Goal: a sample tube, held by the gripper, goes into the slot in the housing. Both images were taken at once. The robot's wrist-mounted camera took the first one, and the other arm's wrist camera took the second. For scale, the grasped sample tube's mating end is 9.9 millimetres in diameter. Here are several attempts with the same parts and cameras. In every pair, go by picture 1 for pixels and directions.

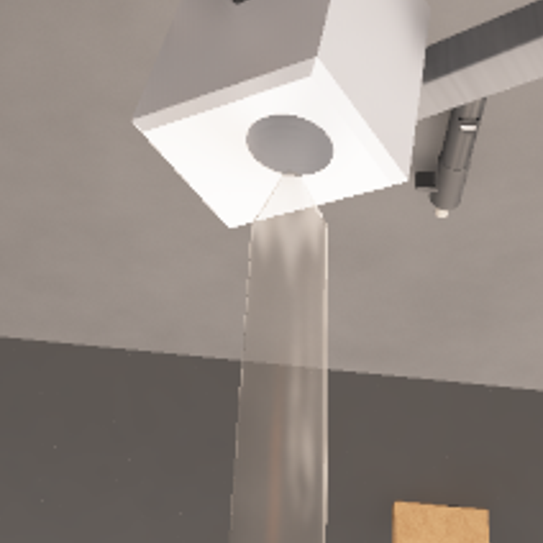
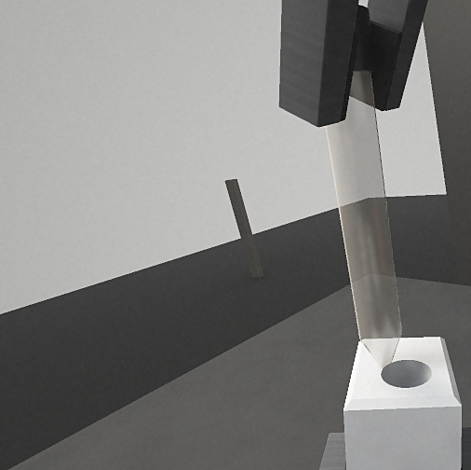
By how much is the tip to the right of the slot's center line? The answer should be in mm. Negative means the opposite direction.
+1
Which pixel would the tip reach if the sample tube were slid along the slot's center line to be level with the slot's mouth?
(291, 174)
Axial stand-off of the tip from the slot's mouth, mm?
0 mm

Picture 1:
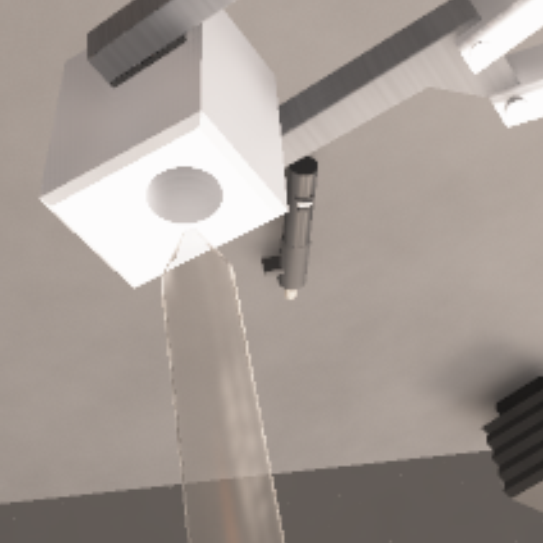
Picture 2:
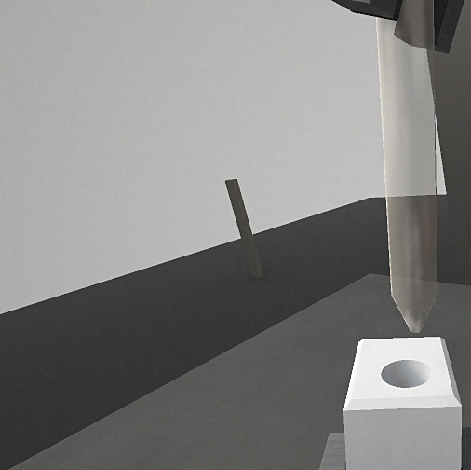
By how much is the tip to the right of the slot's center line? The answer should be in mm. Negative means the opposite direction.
+1
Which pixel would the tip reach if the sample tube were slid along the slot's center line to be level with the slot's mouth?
(191, 179)
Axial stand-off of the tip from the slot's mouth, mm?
12 mm

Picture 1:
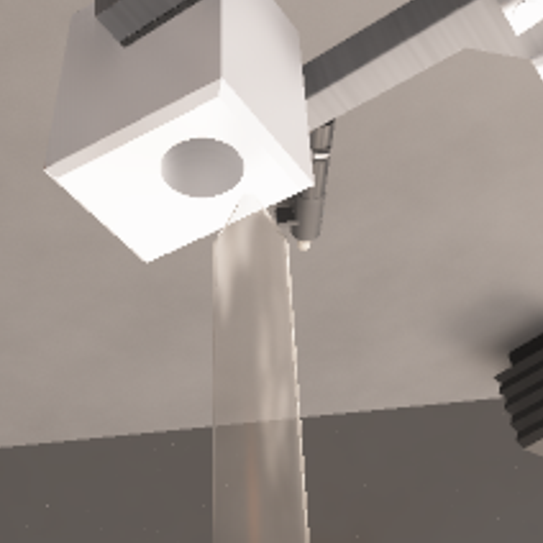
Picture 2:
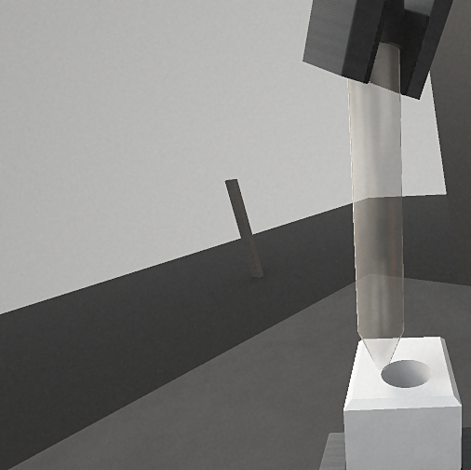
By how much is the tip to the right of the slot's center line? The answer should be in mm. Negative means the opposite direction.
+6
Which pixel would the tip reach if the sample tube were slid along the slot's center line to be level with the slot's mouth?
(248, 178)
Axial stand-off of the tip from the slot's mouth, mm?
4 mm

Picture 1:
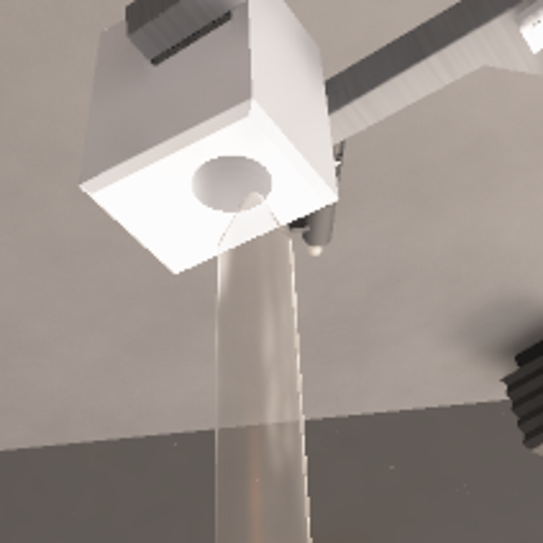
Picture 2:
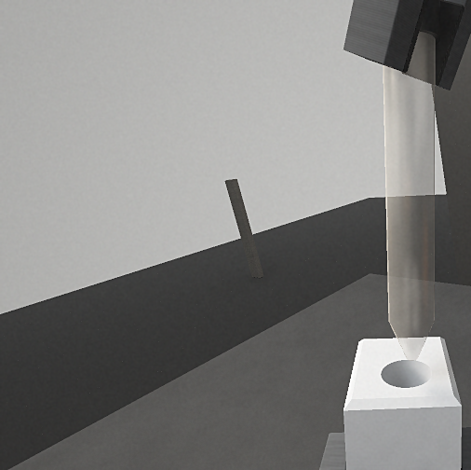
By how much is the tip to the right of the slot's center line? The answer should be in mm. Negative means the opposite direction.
+3
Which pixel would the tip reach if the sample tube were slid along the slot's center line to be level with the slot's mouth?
(252, 167)
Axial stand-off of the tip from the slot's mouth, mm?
6 mm
